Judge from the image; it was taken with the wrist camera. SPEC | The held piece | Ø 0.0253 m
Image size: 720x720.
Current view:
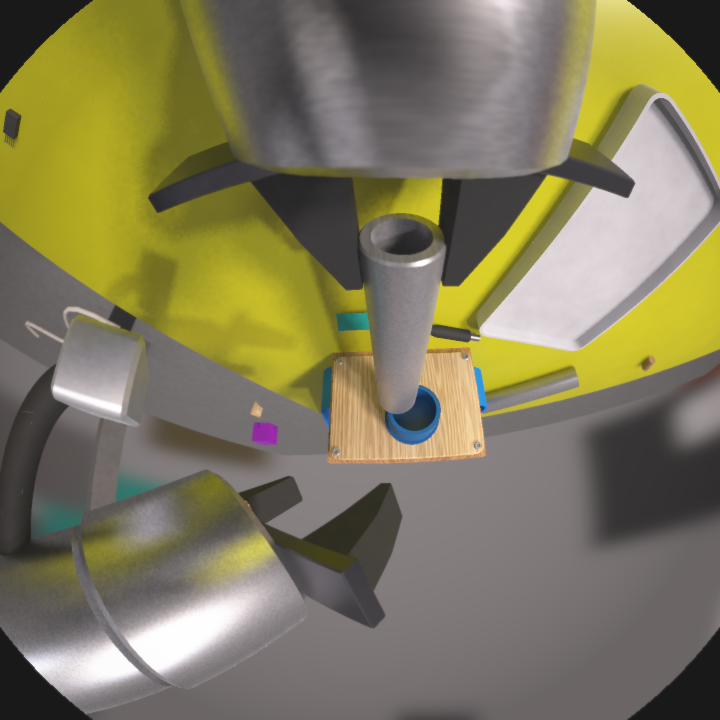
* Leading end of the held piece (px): (397, 395)
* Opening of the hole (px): (414, 409)
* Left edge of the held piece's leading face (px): (378, 393)
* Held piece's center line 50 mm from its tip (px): (398, 361)
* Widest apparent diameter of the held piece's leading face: 38 px
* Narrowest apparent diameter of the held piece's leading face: 35 px
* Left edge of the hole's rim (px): (392, 405)
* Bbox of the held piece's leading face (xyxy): [378, 378, 415, 413]
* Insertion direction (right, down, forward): [0.10, 0.46, 0.88]
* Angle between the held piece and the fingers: 0°
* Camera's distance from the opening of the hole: 18.8 cm
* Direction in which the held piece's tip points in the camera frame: [0.10, 0.46, 0.88]
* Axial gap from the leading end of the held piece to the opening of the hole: 3.7 mm
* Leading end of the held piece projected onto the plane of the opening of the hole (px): (396, 397)

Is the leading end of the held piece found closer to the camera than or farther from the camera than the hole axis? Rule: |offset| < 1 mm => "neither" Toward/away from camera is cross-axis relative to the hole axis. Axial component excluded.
Farther
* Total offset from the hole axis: 14.2 mm
